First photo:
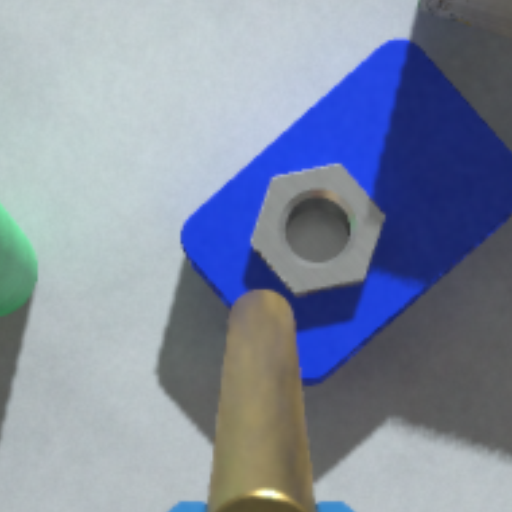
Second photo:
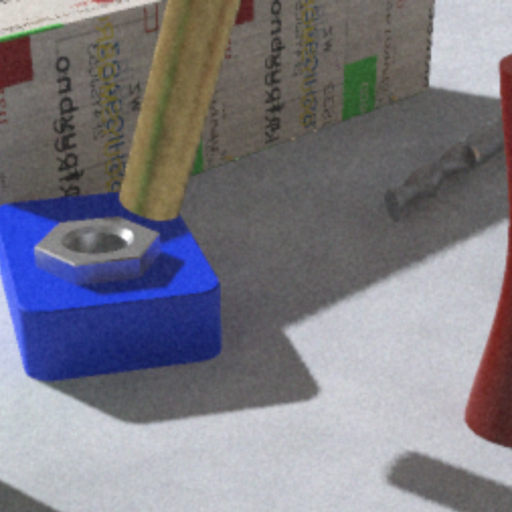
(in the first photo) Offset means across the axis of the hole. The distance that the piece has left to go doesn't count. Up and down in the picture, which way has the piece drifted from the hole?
Down

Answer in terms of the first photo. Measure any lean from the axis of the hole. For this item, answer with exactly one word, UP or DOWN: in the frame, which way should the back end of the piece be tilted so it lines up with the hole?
UP

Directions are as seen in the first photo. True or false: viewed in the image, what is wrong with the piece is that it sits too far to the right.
False

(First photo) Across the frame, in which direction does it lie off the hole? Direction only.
left

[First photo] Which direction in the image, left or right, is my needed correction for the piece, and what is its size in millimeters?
Right, 11.0 mm
